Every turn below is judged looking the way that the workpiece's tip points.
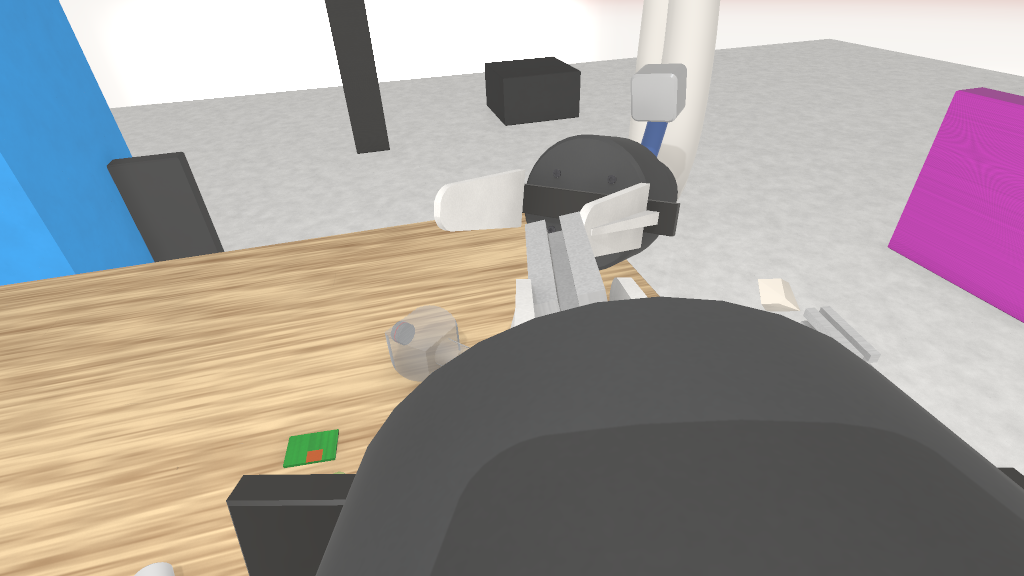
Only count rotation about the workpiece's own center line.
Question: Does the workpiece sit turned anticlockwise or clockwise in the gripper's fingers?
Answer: Anticlockwise
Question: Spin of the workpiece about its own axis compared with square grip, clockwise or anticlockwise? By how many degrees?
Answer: Anticlockwise, 13.2 deg
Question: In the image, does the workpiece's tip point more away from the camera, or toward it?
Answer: Away
